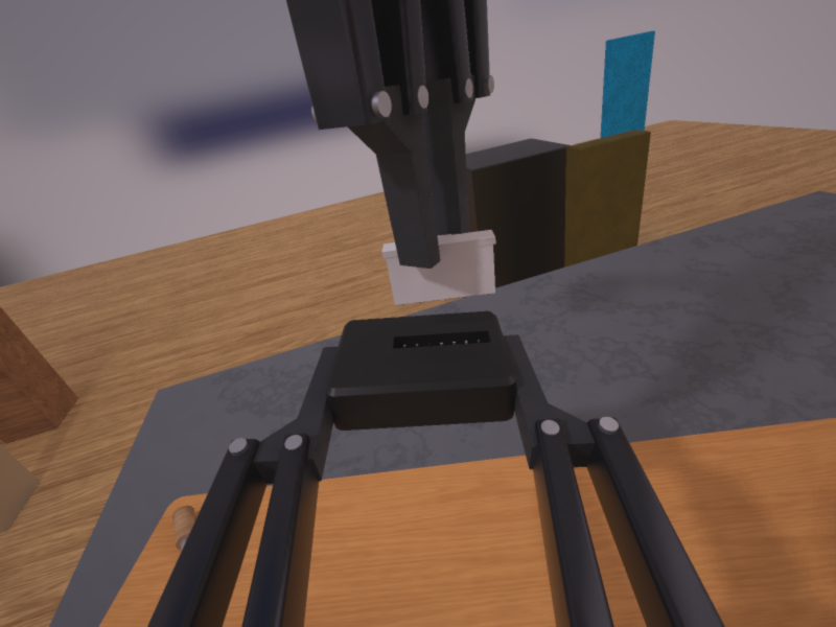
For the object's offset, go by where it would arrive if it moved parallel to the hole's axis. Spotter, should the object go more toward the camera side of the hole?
Yes
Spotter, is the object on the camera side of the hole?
No
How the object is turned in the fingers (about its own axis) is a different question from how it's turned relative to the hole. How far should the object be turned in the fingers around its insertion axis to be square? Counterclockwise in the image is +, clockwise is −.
-32°
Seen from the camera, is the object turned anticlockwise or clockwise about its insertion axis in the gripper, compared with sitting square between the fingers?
Anticlockwise
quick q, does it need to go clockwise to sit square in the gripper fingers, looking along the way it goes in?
yes
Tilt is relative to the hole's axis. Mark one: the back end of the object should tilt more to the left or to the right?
right
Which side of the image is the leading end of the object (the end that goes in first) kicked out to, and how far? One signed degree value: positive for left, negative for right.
-3°
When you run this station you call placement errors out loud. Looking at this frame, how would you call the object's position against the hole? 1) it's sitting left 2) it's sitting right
2
